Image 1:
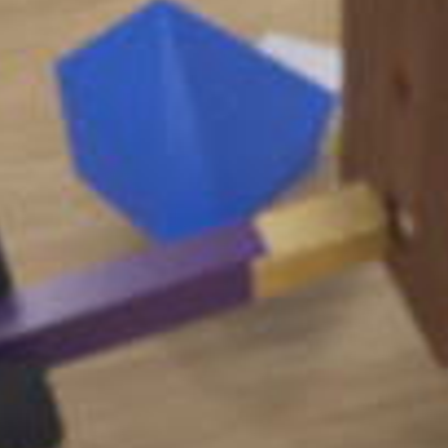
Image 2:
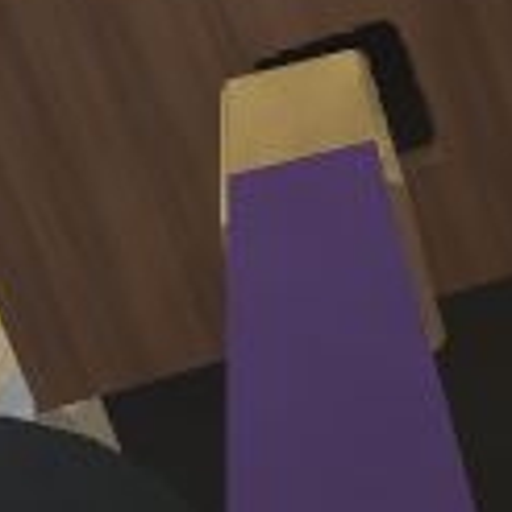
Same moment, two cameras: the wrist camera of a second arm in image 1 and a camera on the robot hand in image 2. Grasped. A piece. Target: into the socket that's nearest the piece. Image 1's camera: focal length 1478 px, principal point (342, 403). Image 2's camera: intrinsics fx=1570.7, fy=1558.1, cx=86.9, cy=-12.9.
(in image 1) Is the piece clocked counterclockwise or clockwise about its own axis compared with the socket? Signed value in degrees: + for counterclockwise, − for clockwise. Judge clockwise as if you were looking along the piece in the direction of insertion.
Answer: -5.1
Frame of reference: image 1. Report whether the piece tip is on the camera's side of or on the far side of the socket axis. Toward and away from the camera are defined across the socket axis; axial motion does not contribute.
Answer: Far side
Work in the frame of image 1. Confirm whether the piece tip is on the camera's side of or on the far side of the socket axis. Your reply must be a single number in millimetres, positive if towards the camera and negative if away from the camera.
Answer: -1.3
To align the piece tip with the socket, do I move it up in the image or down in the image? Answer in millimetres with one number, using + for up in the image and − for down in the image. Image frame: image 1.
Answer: -1.9
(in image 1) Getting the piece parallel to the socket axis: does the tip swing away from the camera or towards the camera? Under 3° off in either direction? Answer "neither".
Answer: neither
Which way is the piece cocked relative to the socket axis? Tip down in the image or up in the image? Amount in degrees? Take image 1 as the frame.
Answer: 3.2° up
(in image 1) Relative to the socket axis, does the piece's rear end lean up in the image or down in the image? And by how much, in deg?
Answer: 3.2° down
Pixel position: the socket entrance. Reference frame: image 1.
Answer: (398, 226)
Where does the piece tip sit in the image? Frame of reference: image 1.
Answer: (376, 219)
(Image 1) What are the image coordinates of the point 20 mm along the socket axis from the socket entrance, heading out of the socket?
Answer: (276, 258)
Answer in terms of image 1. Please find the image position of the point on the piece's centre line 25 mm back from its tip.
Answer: (226, 268)
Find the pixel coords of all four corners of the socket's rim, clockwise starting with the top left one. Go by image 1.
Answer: (388, 184), (410, 224), (408, 268), (386, 228)
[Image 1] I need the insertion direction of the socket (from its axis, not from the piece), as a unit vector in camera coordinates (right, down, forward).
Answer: [0.94, -0.27, 0.22]
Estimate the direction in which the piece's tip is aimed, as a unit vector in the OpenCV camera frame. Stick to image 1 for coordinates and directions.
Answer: [0.92, -0.32, 0.21]
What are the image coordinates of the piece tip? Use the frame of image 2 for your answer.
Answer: (308, 130)
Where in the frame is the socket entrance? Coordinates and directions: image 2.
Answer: (345, 110)
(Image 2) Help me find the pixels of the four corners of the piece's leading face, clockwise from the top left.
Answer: (222, 83), (360, 48), (394, 176), (259, 209)
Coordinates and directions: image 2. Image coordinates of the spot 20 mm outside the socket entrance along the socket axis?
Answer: (355, 229)
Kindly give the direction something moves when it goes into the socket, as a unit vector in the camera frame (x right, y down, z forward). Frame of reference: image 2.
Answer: [0.14, -0.22, 0.97]
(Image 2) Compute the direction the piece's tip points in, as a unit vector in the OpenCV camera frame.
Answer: [0.09, -0.25, 0.97]
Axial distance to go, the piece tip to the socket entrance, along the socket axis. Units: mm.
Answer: 2.7 mm
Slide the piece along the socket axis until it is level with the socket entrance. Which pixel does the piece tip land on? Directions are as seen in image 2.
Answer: (308, 116)
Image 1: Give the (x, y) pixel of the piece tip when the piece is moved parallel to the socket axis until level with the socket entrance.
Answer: (392, 215)
